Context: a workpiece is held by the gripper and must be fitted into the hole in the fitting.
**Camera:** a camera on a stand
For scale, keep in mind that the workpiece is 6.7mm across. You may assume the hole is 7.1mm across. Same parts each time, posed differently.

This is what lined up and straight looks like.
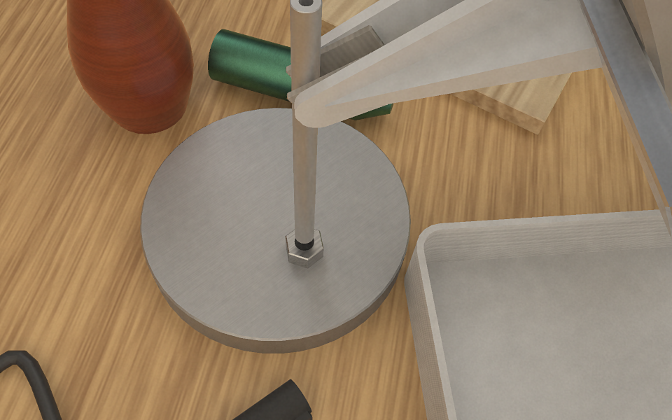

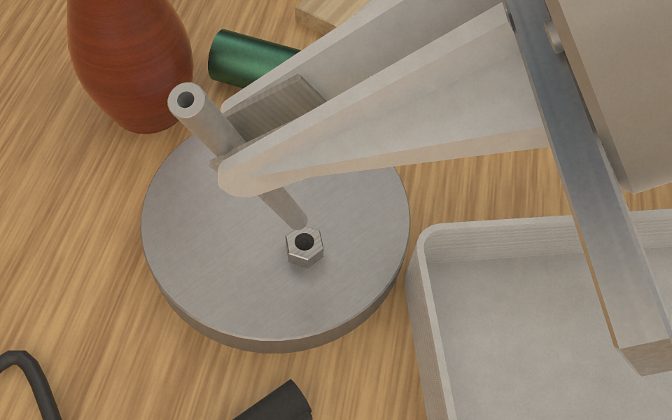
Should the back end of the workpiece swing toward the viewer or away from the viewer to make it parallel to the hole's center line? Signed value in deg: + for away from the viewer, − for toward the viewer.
17.8

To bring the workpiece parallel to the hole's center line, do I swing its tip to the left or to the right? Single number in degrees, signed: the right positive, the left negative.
-10.7

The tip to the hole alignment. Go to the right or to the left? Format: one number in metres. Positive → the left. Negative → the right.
-0.0022
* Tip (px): x=297, y=220

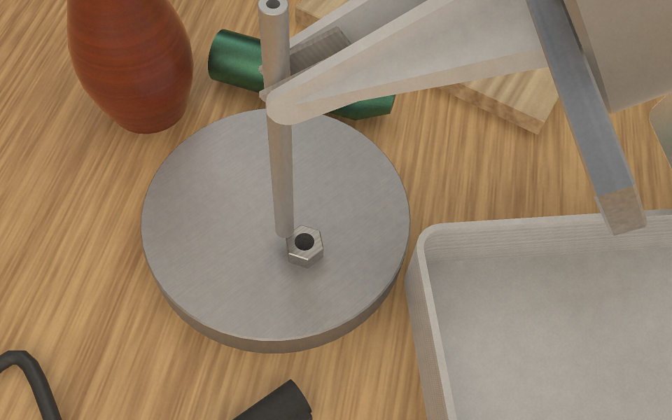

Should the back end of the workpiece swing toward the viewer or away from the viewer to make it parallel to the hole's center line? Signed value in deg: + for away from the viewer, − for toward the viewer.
0.0

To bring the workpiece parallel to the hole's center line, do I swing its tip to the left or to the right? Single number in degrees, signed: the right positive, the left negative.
0.0

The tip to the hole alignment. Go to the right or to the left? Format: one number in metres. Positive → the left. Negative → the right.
-0.0069
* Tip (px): x=284, y=229

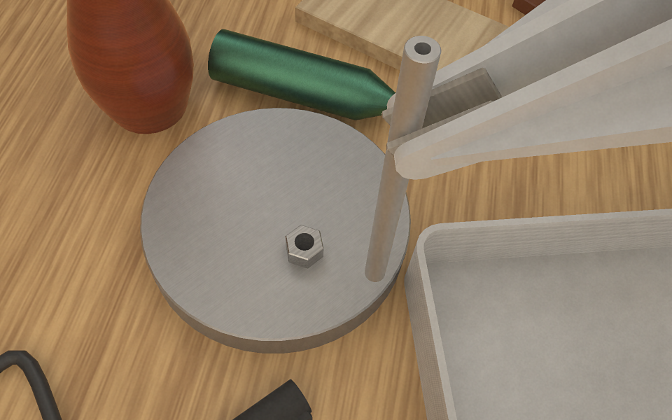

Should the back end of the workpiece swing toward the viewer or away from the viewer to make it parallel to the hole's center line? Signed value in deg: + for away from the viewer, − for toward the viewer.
1.7

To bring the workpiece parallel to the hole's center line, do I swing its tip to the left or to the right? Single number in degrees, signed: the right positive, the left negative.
-1.0

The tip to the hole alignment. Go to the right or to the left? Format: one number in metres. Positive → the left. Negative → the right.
0.0251
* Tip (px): x=374, y=272

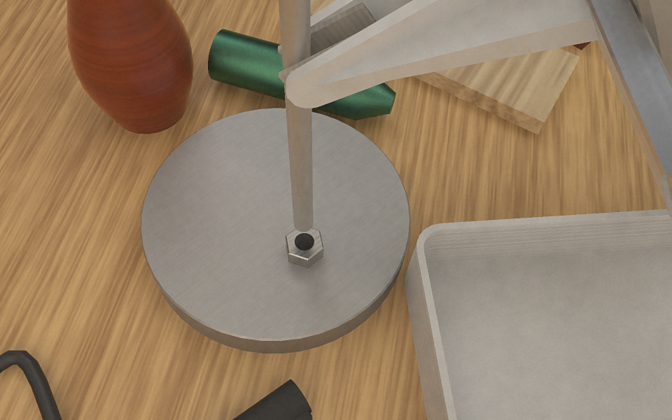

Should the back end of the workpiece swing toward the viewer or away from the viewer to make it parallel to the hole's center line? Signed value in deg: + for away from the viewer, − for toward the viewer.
-0.3

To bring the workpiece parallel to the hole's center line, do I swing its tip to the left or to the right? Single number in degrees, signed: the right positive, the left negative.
-1.3

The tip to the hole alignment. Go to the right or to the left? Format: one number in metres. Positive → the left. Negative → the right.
-0.0003
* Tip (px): x=303, y=223

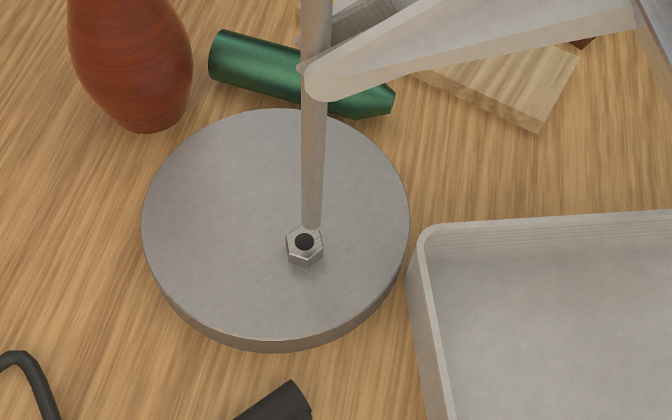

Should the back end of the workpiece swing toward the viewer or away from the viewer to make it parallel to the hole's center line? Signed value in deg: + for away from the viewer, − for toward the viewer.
0.0

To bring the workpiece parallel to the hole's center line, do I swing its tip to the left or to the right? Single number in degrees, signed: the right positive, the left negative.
0.0

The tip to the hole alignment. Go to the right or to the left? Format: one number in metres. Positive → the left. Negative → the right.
0.0022
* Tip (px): x=311, y=221

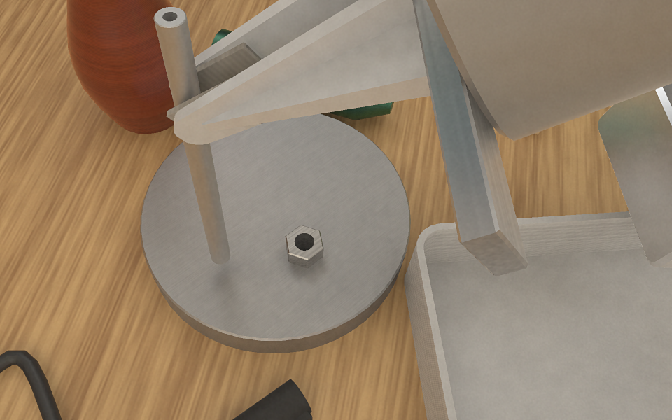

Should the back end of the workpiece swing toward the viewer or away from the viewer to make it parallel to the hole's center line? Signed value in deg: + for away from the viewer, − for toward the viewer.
-3.0

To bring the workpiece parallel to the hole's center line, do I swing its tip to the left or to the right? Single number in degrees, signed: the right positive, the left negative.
0.9

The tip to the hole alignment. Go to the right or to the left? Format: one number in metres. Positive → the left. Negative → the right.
-0.0296
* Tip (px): x=220, y=255
